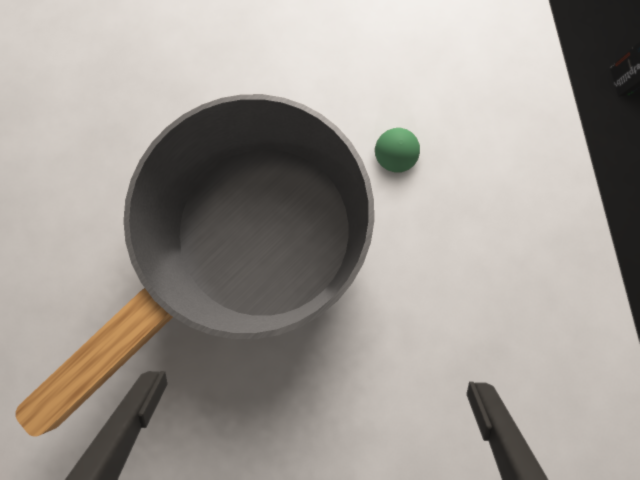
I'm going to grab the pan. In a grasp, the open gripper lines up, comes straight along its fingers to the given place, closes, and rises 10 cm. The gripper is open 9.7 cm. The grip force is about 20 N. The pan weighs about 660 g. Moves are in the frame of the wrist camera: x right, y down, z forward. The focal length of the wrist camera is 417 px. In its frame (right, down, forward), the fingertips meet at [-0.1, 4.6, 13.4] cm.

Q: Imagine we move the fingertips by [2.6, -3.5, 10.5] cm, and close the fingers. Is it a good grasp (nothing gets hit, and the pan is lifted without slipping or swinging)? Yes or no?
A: No
